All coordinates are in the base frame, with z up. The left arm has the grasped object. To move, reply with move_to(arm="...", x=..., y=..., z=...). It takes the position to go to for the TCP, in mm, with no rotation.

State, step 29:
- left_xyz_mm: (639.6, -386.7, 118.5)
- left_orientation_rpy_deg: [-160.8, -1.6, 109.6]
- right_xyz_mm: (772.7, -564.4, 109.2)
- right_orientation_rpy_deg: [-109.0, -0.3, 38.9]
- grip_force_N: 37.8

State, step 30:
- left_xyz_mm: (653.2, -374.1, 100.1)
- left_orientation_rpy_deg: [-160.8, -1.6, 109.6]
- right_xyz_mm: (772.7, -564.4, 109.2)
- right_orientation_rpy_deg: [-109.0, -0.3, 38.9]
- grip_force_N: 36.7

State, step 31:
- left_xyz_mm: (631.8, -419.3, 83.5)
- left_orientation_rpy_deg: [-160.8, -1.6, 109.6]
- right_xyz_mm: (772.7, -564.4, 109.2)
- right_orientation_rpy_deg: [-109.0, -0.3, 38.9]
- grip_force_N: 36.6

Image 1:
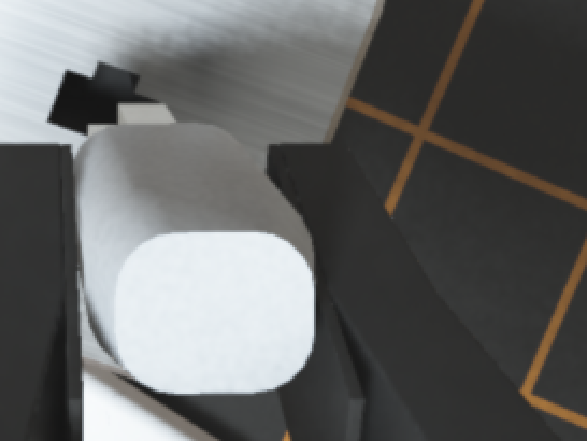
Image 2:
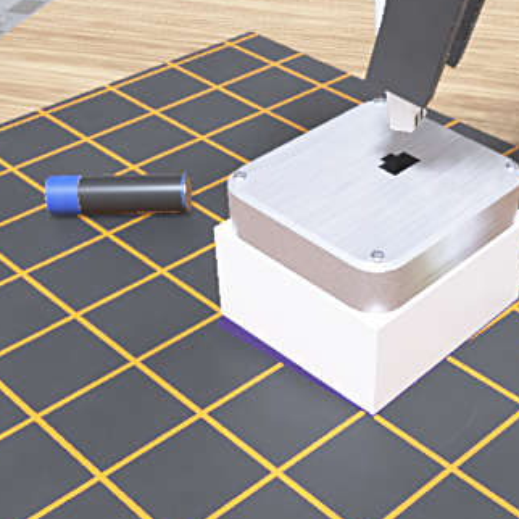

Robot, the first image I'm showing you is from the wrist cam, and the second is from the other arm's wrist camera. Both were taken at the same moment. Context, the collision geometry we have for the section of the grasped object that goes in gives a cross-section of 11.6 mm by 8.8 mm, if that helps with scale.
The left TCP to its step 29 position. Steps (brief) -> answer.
Now at (631.8, -419.3, 83.5)
Move by (7.8, 32.6, 35.0)
x: 631.8 + 7.8 = 639.6
y: -419.3 + 32.6 = -386.7
z: 83.5 + 35.0 = 118.5
So: move_to(arm="left", x=639.6, y=-386.7, z=118.5)
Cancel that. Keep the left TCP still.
move_to(arm="left", x=631.8, y=-419.3, z=83.5)
